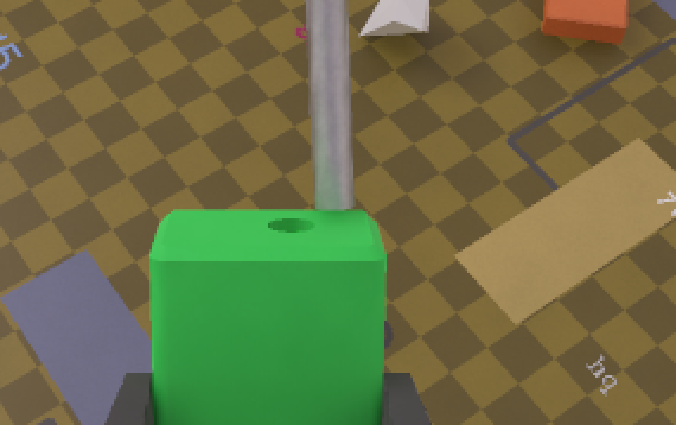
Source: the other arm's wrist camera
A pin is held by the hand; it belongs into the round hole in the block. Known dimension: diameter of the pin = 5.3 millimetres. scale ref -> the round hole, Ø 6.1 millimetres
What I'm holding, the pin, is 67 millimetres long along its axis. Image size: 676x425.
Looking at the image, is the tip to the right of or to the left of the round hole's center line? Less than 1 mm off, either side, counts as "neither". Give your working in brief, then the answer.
Tip at (334, 206), round hole at (291, 225)
Gap along the axis ≈ 1.1 mm
Pushed straight in, it lands at (334, 214)
Its miss has a component of 42.5 px to the right
Scale that way ≈ 7.81 px/mm
Offset = 42.5 / 7.81 = 5.4 mm
Final answer: right
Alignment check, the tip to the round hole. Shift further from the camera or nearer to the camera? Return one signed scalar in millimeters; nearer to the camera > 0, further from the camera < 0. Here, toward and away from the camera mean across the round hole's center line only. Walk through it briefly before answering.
Tip at (334, 206), round hole at (291, 225)
Gap along the axis ≈ 1.1 mm
Pushed straight in, it lands at (334, 214)
Its miss has a component of 11.2 px further from the camera
Scale that way ≈ 2.19 px/mm
Offset = 11.2 / 2.19 = 5.1 mm
Final answer: 5.1
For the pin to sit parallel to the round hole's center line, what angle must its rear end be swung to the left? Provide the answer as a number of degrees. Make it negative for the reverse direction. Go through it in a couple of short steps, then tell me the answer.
Tip at (334, 206)
20 mm back along its center line: (328, 51)
If it were straight, that would be at (336, 52)
The difference has a component of 7.9 px to the left
At about 7.93 px/mm, that's 7.9 / 7.93 = 1.0 mm
Its rear end leans asin(1.0 / 20) = 3° that way, so its tip points to the right
Final answer: -3
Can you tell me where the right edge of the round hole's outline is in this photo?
(315, 225)
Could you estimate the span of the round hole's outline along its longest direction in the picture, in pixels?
48 px
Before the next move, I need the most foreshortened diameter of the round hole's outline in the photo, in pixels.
14 px
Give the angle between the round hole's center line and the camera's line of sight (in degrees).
74°
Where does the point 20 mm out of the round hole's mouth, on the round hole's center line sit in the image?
(292, 68)
